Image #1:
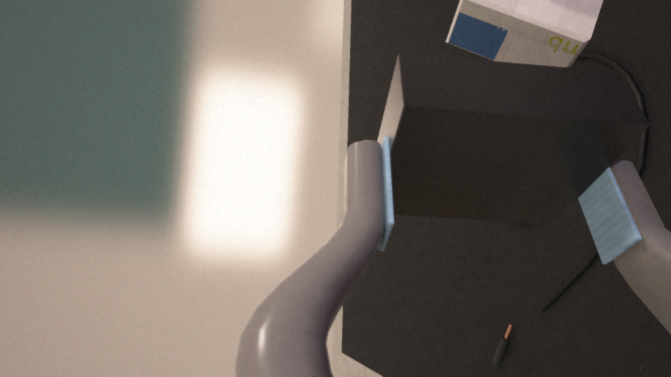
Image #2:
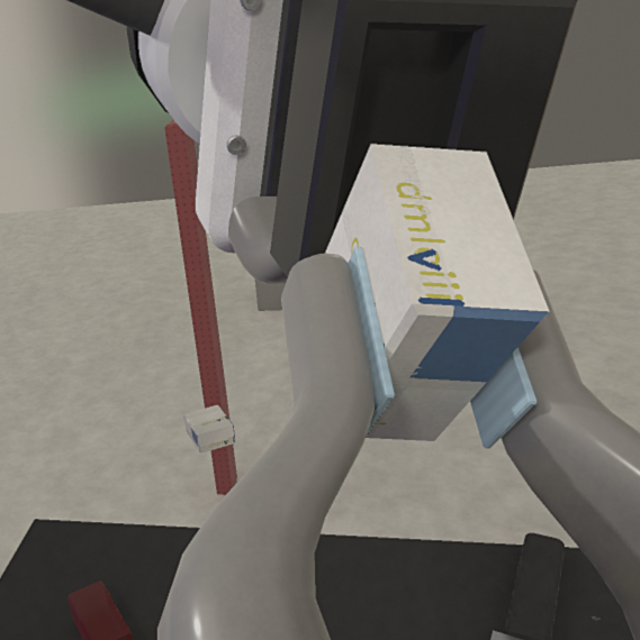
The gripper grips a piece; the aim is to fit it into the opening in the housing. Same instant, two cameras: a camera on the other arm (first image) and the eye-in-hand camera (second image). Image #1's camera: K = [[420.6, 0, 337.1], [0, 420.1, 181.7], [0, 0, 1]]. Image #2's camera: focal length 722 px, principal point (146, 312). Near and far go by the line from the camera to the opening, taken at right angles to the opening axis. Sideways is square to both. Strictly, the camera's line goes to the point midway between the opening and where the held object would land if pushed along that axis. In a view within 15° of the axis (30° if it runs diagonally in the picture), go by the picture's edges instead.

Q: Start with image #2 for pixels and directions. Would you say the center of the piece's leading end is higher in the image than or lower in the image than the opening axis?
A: lower
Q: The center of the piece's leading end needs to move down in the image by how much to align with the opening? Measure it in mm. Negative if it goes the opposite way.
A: -8.4
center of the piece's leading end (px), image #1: (510, 42)
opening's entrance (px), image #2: (404, 137)
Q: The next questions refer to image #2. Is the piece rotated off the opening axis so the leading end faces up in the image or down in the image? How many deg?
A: up, 26°
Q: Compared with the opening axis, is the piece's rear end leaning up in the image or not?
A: no
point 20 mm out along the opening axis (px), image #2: (473, 175)
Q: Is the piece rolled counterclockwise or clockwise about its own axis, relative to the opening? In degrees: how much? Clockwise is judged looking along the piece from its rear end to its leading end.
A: 0°
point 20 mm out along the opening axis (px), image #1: (460, 52)
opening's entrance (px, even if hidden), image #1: (473, 107)
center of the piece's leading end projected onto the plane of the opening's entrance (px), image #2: (347, 192)
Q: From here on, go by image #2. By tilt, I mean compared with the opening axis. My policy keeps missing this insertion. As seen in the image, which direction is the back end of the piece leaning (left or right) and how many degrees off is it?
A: Left, 8 degrees
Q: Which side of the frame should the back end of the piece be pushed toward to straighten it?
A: Right
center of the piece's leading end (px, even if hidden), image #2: (386, 225)
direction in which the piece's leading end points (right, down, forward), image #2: [0.01, -0.80, 0.59]
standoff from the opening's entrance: 14.7 mm
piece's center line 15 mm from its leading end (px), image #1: (527, 6)
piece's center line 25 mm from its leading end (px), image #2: (425, 377)
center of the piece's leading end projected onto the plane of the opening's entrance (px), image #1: (525, 84)
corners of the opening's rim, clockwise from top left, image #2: (374, 30), (477, 33), (430, 230), (339, 231)
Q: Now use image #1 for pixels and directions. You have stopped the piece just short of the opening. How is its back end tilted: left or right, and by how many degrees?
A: Right, 26°
